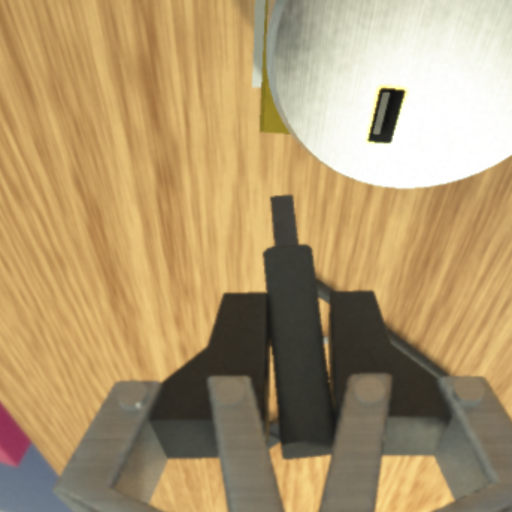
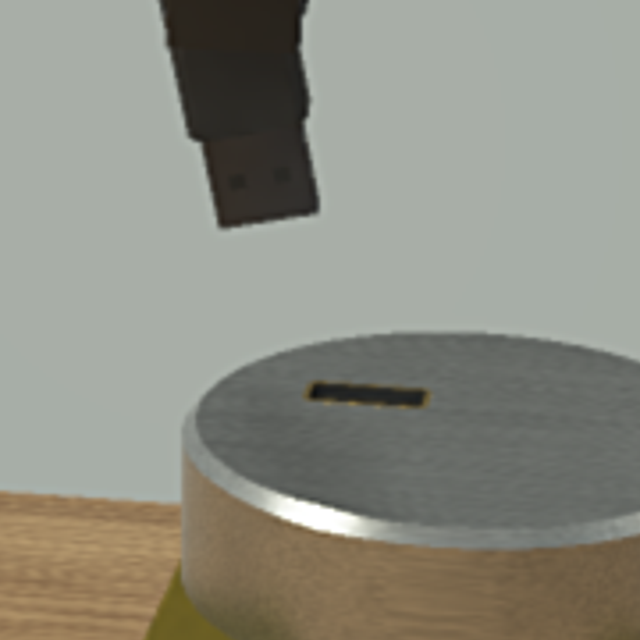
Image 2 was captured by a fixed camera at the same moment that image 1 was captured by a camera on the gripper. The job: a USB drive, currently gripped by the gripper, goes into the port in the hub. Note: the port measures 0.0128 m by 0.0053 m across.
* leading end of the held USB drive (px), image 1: (282, 212)
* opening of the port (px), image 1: (385, 116)
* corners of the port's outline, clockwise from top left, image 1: (379, 86), (406, 89), (391, 144), (366, 142)
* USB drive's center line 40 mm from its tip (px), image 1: (302, 397)
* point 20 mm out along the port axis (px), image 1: (395, 184)
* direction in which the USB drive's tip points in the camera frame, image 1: [-0.10, -0.92, 0.37]
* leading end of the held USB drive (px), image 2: (269, 215)
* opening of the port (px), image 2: (367, 395)
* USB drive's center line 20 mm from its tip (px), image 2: (237, 57)
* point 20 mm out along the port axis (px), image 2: (371, 223)
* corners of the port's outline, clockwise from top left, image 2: (314, 382), (427, 390), (422, 407), (307, 399)
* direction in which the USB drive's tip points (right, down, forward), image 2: [0.19, 0.92, 0.34]
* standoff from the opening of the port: 14 mm
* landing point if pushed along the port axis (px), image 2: (268, 328)
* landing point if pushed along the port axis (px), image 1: (282, 166)

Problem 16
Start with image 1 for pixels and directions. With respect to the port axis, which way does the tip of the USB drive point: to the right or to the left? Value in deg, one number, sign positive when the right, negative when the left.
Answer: -4.3

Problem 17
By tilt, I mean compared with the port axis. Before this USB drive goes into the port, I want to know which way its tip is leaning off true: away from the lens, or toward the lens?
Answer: Toward the lens

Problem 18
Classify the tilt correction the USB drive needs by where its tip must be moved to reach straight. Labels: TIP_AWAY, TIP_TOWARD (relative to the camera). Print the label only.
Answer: TIP_AWAY

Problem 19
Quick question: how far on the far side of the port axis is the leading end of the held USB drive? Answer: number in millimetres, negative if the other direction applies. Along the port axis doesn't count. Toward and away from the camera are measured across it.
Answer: 10

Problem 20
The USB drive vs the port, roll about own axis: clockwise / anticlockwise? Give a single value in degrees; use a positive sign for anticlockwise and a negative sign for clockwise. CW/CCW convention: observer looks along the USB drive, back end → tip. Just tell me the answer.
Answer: 6.0

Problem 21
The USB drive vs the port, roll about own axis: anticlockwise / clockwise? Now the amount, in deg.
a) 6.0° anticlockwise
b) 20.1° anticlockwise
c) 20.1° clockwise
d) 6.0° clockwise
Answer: a
